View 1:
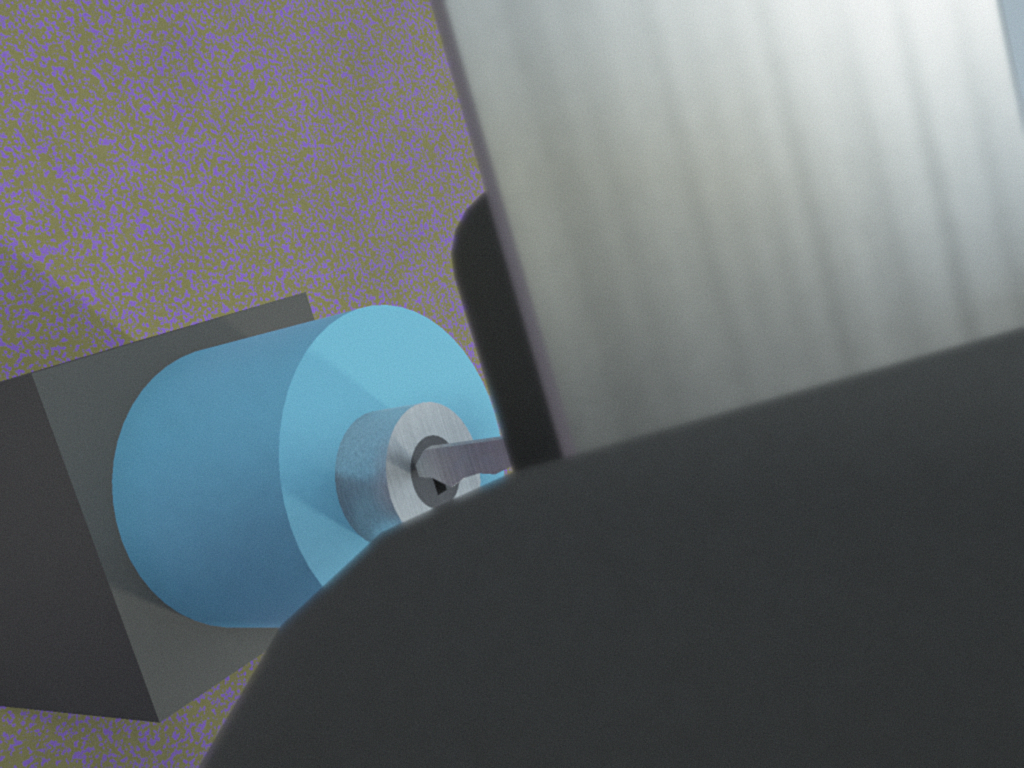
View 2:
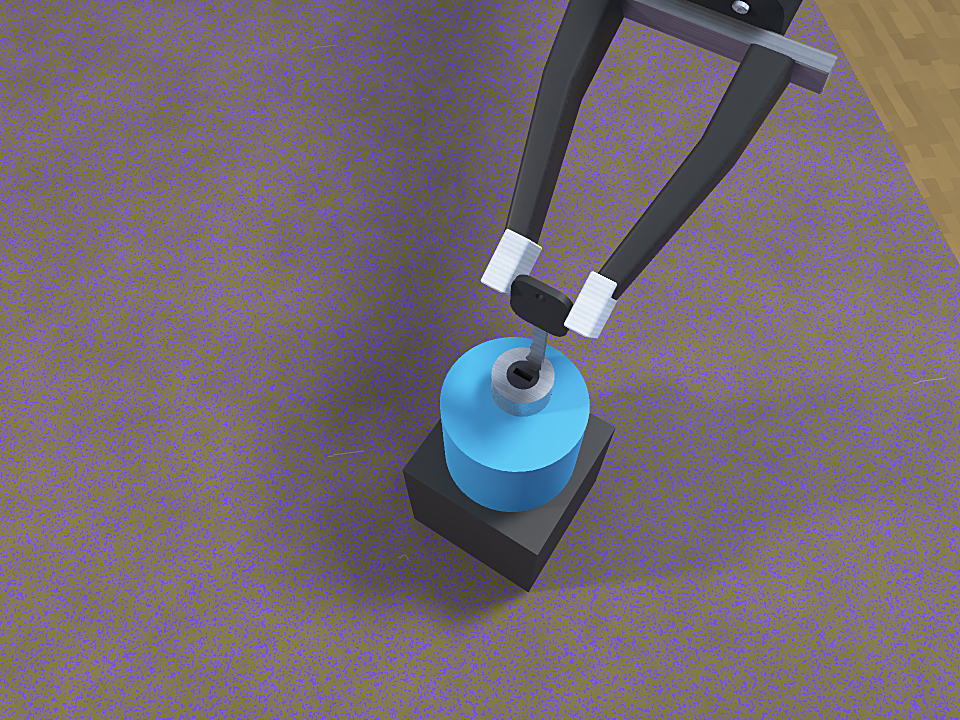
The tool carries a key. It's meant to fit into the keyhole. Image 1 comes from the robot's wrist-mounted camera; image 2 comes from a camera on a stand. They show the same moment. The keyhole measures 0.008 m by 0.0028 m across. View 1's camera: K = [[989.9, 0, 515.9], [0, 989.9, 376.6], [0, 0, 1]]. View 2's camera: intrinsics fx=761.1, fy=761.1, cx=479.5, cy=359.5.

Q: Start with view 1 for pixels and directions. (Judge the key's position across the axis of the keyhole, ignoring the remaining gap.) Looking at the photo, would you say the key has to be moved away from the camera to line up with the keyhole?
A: Yes

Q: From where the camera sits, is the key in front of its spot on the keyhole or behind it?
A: in front

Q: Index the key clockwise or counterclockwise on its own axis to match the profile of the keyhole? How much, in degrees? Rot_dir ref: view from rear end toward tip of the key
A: clockwise, 0.3°

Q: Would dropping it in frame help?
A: Yes

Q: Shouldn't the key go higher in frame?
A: No
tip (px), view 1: (421, 469)
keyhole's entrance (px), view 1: (435, 471)
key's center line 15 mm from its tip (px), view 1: (487, 460)
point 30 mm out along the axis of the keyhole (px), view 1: (574, 455)
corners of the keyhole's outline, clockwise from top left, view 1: (424, 453), (433, 448), (446, 489), (437, 495)
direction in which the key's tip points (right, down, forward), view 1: [-0.80, 0.14, 0.59]
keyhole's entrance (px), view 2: (523, 374)
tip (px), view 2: (533, 367)
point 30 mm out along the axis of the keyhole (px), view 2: (526, 336)
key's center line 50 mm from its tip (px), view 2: (542, 298)
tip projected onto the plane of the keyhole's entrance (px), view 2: (533, 368)
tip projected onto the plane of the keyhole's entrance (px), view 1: (416, 469)

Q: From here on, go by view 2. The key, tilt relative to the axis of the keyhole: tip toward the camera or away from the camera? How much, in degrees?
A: 0.0°
